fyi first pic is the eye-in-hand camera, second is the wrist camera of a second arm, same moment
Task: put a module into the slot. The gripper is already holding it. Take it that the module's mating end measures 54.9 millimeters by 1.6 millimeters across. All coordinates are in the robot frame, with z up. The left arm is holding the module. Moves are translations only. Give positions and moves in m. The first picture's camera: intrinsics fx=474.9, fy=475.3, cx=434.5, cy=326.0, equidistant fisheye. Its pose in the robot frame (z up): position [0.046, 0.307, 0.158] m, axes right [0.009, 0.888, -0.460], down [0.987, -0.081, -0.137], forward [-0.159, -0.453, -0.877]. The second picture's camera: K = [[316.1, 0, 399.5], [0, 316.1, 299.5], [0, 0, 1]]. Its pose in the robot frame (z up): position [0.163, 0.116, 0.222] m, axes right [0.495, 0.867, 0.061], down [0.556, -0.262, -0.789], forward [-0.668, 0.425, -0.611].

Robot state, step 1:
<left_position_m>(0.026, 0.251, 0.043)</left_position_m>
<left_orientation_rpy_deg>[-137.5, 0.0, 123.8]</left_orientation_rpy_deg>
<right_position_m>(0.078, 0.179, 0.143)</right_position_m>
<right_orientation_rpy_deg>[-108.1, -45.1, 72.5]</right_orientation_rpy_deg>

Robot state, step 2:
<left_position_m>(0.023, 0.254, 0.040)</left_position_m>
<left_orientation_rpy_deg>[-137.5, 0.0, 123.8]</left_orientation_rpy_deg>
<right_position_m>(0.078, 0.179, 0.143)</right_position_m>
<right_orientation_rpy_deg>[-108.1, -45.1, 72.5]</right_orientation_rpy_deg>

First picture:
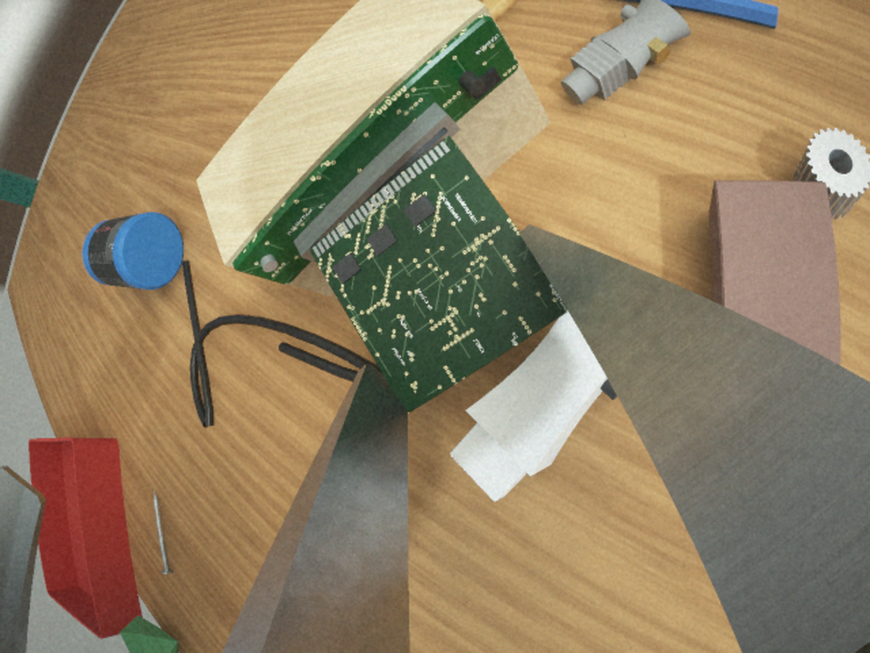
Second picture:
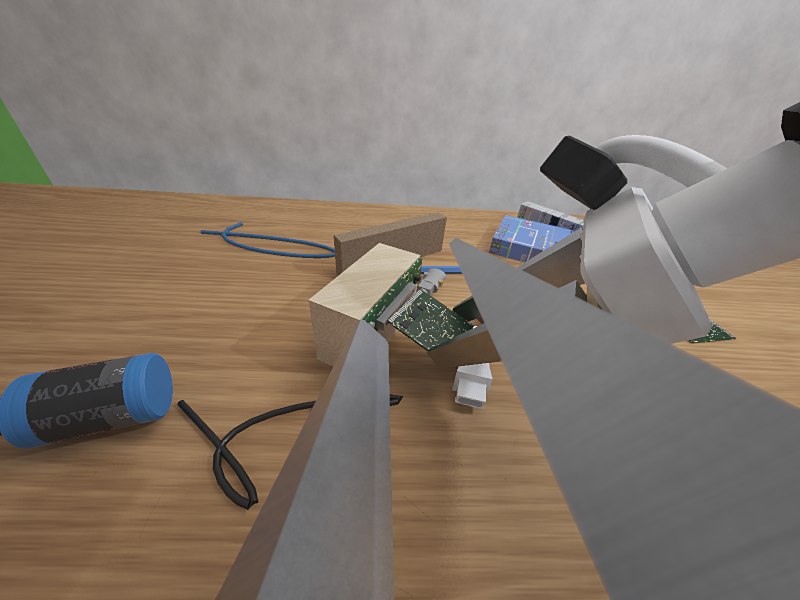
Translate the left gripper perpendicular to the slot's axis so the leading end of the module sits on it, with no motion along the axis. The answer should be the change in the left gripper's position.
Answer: (0.000, 0.000, -0.003)
